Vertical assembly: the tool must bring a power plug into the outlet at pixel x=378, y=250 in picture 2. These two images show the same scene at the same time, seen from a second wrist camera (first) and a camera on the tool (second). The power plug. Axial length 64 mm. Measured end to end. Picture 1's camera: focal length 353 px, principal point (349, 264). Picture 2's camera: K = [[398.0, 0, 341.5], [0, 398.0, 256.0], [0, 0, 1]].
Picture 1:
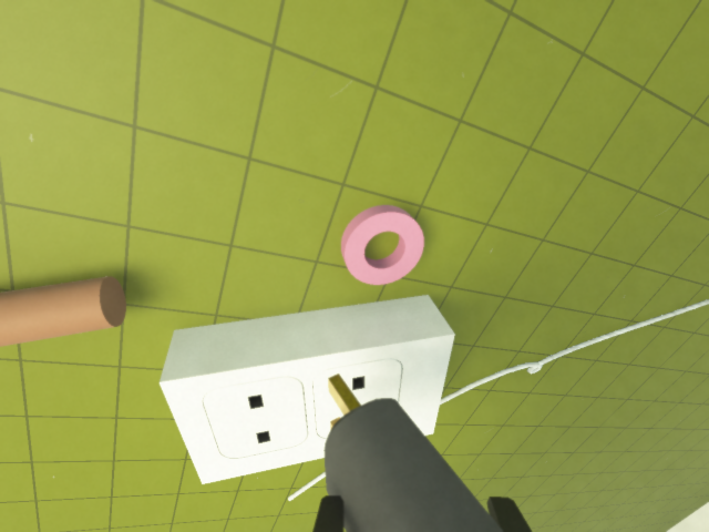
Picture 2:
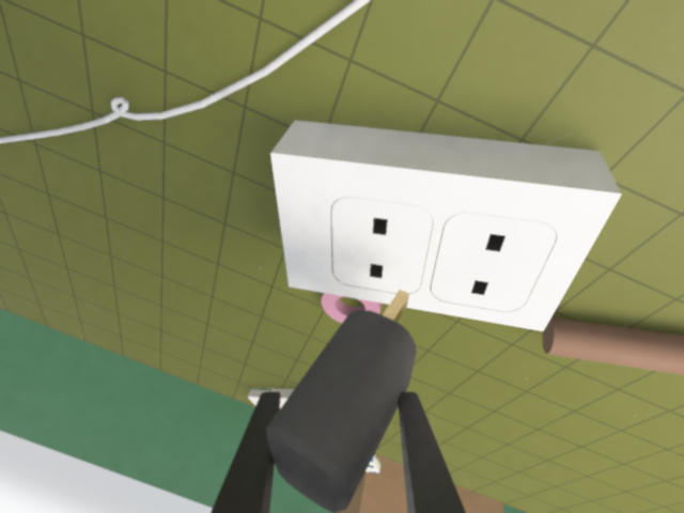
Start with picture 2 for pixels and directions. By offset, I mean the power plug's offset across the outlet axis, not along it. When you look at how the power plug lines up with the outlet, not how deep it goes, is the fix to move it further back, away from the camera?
No
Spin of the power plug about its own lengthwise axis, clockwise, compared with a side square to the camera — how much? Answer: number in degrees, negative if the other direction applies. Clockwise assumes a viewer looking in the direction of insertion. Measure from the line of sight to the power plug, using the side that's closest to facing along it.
-13
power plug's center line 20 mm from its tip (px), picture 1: (365, 453)
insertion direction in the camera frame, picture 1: [-0.22, -0.52, 0.83]
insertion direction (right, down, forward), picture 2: [0.23, -0.67, 0.71]
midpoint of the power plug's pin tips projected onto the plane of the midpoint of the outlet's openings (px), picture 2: (405, 290)
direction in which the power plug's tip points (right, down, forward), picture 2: [0.51, -0.60, 0.62]
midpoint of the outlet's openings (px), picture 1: (358, 401)
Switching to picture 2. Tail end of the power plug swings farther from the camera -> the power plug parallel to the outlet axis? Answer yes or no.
no
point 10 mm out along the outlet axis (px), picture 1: (364, 423)
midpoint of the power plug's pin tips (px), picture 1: (333, 403)
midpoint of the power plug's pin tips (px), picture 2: (401, 315)
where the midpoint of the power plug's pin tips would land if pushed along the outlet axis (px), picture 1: (327, 373)
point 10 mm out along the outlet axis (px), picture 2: (373, 268)
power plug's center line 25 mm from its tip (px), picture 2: (370, 367)
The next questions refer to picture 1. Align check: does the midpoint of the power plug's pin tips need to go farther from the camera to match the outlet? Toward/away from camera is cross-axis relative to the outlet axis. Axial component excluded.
yes
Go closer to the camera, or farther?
Farther.
